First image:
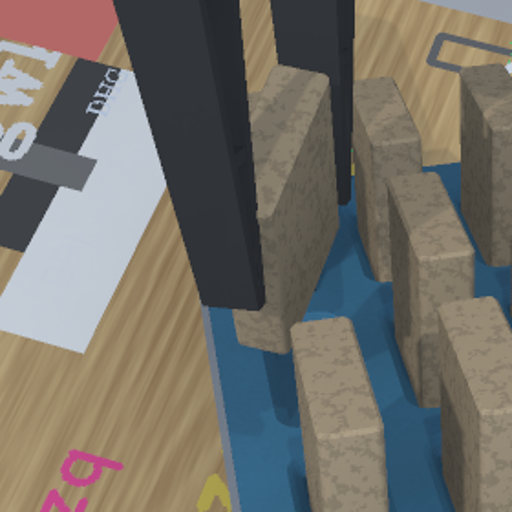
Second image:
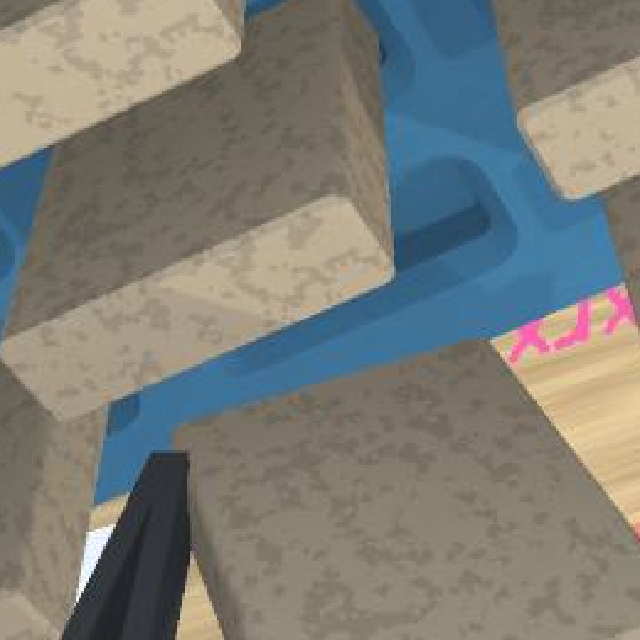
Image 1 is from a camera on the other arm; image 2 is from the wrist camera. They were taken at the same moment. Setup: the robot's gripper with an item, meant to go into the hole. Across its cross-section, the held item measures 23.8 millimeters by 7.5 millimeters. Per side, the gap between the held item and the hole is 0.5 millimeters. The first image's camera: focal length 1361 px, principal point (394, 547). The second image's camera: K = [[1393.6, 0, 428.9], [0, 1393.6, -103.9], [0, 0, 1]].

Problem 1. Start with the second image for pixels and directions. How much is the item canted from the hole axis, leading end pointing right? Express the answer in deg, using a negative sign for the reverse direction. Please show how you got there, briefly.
Leading end at (336, 418)
10 mm back along its center line: (389, 513)
If it were straight, that would be at (337, 539)
The difference has a component of 52.0 px right
At about 15.52 px/mm, that's 52.0 / 15.52 = 3.4 mm
Its tail end leans asin(3.4 / 10) = 20° that way, so its leading end points left
=> -20
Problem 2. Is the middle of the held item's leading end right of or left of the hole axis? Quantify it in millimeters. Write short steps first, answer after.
Leading end at (336, 418), hole at (335, 270)
Gap along the axis ≈ 13.4 mm
Pushed straight in, it lands at (334, 286)
Its miss has a component of 1.3 px left
Scale that way ≈ 12.67 px/mm
Offset = 1.3 / 12.67 = 0.1 mm
=> 0.1 mm left
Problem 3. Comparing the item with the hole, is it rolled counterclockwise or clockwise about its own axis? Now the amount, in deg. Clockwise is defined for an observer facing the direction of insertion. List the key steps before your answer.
Across its leading end, its midline runs from (177, 466) to (482, 373)
Matched to the hole, that would run from (201, 522) to (465, 317)
So it's rolled about 27° clockwise
=> 27° clockwise
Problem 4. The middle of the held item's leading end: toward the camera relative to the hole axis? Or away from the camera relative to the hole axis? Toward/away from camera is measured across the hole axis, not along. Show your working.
The second image: leading end at (336, 418), hole at (335, 270)
The first image: leading end at (289, 283), hole at (309, 366)
Let g be the gap along the axis, d the offset away from the second image's camera, and s the offset to the right in the second image
s ≈ -0.1 mm
In the second image it looks 10.1 mm out along the axis: 0.66 g + 0.75 d = 10.1
In the first image it looks -1.5 mm across the axis (right is positive): -0.92 d - 0.39 s = -1.5
Solving: g = 13.4 mm, d = 1.7 mm
=> away
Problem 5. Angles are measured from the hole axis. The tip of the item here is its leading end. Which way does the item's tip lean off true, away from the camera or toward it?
Away
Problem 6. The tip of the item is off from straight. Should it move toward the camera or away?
toward
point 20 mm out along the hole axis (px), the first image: (296, 241)
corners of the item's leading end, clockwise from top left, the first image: (292, 215), (337, 225), (286, 354), (239, 343)
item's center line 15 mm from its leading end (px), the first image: (280, 208)
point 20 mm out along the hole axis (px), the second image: (338, 478)
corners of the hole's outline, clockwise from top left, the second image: (170, 294), (453, 169), (500, 245), (225, 364)
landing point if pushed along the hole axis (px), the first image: (298, 364)
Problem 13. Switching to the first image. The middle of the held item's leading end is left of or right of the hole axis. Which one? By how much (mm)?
1.5 mm left
